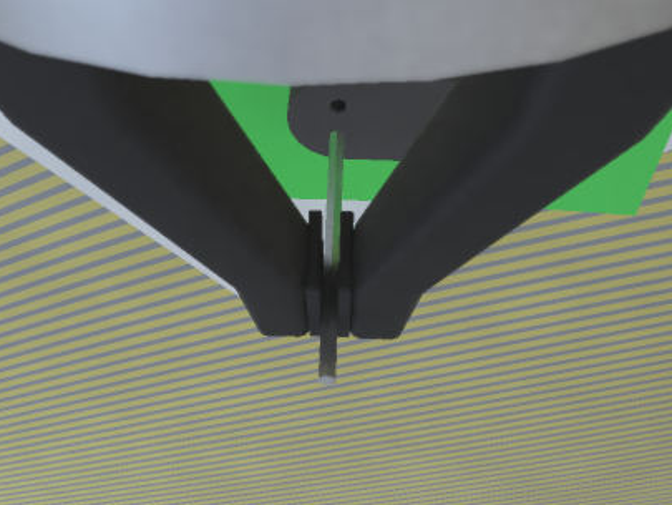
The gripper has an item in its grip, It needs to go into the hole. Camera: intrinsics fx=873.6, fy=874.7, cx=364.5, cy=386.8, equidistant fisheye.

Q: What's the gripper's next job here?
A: It's lined up and straight, so guide it straight in.
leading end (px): [337, 135]
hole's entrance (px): [338, 106]
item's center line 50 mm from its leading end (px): [327, 362]

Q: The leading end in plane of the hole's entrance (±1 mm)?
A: no
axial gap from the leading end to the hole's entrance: 8.1 mm
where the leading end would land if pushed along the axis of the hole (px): [338, 106]
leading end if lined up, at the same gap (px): [337, 135]
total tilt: 0 degrees
